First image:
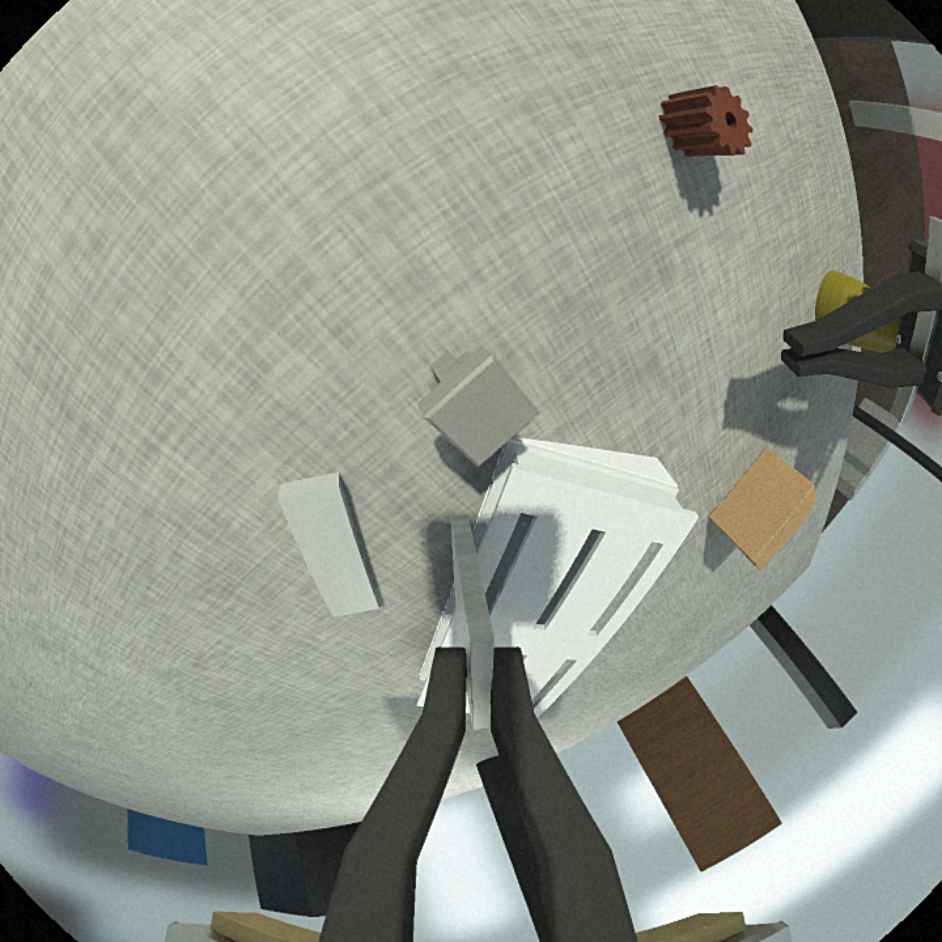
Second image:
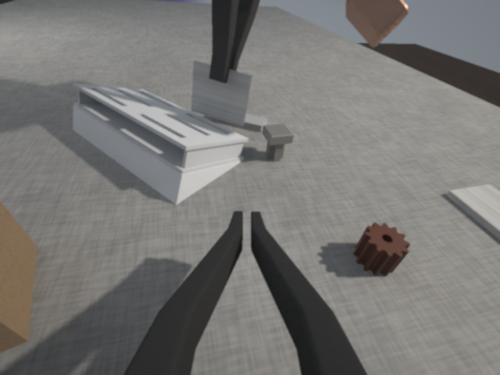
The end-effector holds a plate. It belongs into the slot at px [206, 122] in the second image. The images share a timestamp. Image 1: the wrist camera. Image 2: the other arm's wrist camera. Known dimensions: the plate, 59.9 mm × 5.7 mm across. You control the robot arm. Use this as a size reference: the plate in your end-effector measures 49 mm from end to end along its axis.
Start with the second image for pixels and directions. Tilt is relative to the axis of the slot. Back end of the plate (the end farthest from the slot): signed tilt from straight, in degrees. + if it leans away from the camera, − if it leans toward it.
-7°
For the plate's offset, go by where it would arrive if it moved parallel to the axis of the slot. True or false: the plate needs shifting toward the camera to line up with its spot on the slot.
True
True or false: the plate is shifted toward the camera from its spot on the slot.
False
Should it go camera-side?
Yes.
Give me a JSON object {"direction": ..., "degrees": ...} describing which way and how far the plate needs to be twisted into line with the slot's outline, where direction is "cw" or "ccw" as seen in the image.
{"direction": "cw", "degrees": 16}
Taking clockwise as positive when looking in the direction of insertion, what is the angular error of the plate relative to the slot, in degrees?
-16°
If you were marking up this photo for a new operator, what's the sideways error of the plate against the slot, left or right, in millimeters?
Right, 9.5 mm
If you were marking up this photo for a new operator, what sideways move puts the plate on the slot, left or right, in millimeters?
Left, 9.5 mm
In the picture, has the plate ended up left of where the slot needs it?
No
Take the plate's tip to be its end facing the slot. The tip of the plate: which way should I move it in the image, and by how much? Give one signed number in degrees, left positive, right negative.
5°
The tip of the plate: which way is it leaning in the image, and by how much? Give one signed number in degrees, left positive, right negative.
-5°
